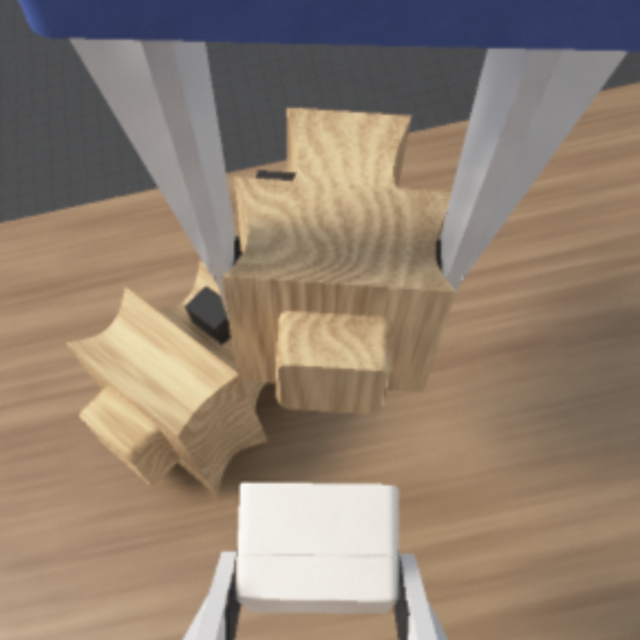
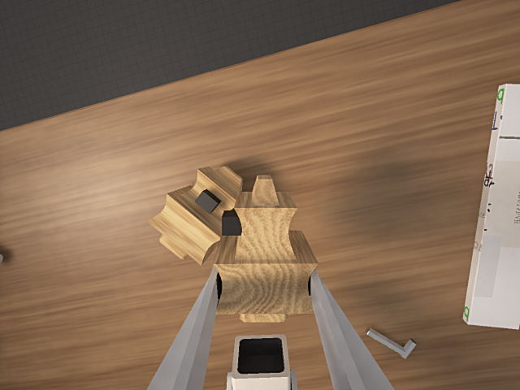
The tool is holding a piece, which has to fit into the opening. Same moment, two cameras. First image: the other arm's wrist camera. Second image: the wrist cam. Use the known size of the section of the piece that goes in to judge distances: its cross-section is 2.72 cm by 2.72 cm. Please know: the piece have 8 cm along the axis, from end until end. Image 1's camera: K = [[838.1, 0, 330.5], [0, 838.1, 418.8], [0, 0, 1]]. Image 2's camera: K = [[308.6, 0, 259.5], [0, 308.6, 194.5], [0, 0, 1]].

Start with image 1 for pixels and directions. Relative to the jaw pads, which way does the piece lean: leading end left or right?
Left

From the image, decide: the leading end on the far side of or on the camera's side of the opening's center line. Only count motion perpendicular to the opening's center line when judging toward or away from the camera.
Far side

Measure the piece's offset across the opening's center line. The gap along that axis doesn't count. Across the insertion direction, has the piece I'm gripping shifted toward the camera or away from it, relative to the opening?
It has shifted away from the camera.

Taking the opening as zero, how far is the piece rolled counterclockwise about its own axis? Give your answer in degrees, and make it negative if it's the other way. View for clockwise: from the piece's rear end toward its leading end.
1

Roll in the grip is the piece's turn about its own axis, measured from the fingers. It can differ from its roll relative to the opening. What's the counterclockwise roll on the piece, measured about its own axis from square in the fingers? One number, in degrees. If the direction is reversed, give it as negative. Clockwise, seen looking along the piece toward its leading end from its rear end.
1

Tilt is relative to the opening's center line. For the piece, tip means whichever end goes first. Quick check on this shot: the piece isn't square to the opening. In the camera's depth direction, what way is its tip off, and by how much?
Toward the camera, 5°

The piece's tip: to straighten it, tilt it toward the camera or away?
Away, by 5°.

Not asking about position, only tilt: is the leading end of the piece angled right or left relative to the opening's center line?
Left

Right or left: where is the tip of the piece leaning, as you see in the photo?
left

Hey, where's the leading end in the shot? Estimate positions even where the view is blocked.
(331, 390)

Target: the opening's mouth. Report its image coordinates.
(319, 500)

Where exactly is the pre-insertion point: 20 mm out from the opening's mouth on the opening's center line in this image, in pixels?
(320, 417)

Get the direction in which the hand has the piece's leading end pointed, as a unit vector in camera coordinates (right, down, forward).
[-0.05, 0.92, -0.39]

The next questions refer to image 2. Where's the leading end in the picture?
(263, 309)

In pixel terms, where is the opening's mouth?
(260, 354)

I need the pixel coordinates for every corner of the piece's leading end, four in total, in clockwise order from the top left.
(242, 298), (282, 297), (287, 321), (241, 322)

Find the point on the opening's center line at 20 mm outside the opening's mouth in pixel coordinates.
(259, 327)

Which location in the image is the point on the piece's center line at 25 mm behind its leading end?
(263, 270)

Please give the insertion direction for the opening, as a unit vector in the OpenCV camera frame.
[0.04, 0.96, 0.29]

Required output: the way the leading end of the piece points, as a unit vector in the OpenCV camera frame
[-0.01, 0.98, 0.19]

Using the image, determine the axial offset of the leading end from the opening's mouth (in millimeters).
28.5

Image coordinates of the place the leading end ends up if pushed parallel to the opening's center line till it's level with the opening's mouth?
(264, 347)

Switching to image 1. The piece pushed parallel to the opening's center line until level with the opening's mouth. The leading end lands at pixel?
(330, 505)

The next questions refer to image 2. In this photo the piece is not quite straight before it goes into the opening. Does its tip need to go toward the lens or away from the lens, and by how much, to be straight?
Away from the lens, 5°

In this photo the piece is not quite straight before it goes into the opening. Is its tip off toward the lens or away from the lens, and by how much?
Toward the lens, 5°
